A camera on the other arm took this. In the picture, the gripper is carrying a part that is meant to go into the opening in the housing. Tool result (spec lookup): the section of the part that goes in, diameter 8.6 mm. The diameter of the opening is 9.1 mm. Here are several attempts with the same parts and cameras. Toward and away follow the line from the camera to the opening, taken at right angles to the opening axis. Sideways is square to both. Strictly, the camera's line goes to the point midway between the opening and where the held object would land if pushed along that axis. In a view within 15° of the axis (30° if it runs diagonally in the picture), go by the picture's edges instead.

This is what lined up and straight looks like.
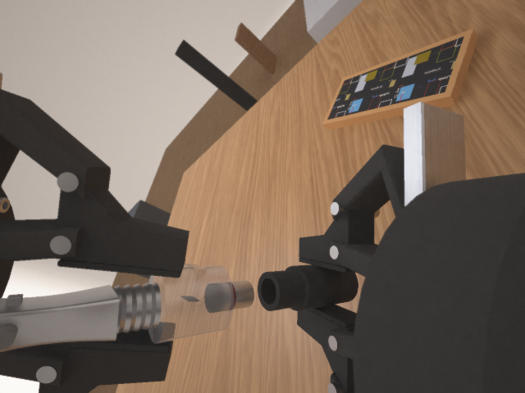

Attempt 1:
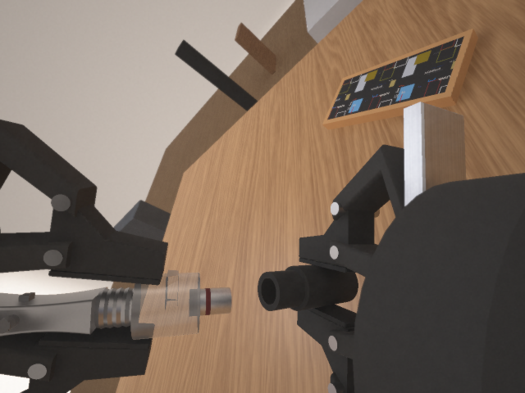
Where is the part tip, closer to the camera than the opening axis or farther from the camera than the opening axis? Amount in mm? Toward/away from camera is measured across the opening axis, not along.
farther, 7.3 mm

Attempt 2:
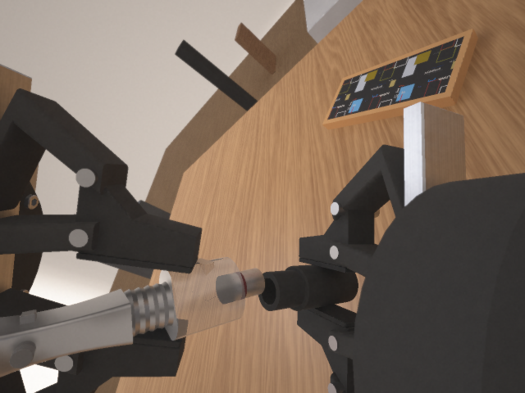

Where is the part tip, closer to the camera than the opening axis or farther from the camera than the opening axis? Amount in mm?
closer, 2.9 mm

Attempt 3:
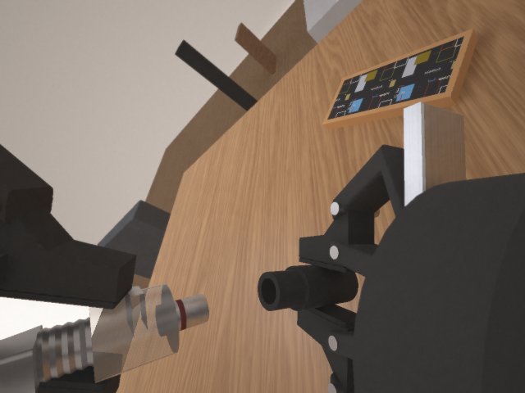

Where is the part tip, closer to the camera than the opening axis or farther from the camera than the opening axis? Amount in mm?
farther, 2.6 mm

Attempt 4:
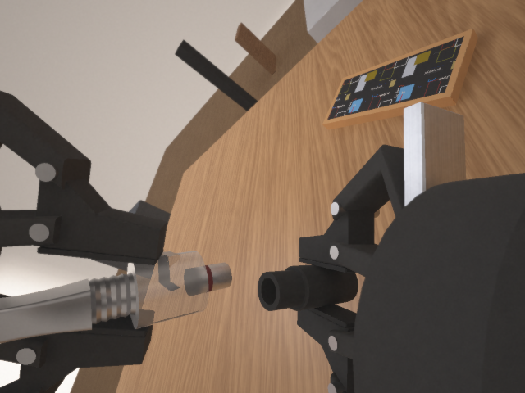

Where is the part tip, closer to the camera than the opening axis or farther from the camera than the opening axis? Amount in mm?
farther, 5.1 mm

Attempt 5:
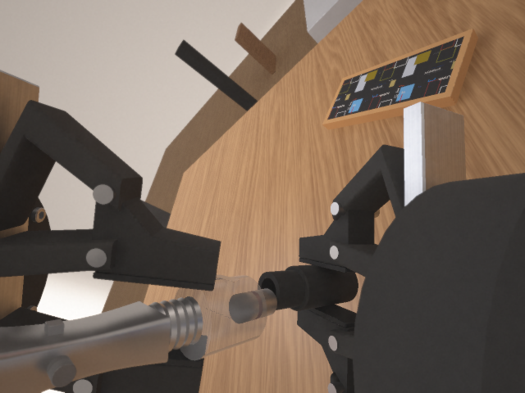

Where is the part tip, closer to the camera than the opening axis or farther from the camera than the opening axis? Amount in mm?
closer, 2.0 mm

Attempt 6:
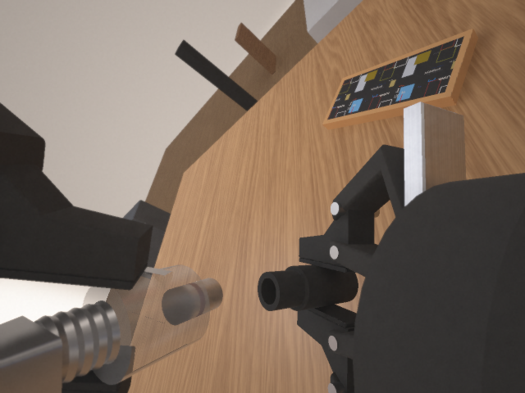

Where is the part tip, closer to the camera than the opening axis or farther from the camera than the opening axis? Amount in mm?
closer, 7.7 mm

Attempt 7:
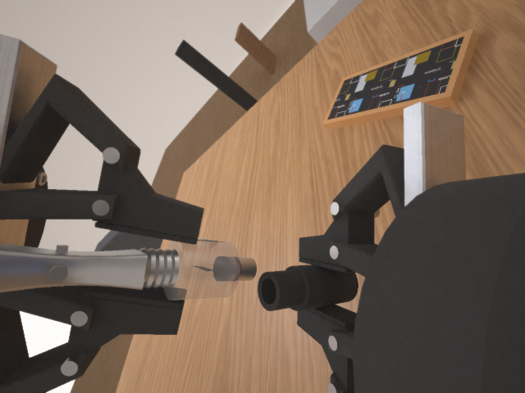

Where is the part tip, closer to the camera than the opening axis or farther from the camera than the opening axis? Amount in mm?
farther, 8.2 mm
